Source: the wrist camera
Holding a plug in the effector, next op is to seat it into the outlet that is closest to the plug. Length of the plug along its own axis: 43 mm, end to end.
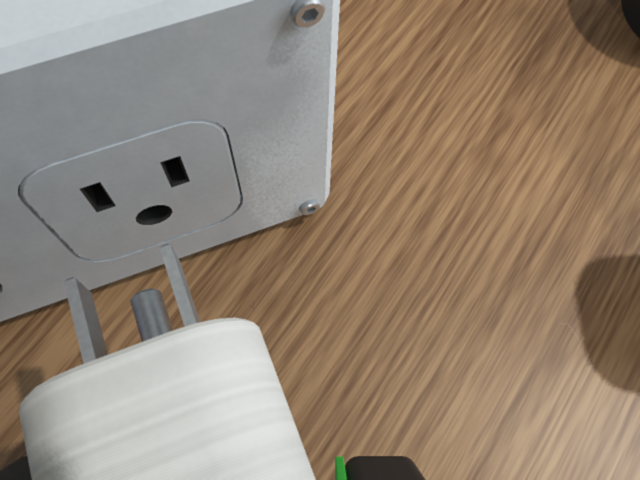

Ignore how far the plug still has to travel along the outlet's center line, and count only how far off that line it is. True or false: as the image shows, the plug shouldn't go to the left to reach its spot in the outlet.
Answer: True

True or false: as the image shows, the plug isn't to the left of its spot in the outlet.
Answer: False

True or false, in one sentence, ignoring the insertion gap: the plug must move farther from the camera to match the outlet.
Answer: True, it must move farther from the camera.

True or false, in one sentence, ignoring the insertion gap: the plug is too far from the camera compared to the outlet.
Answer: False, it is not too far from the camera.
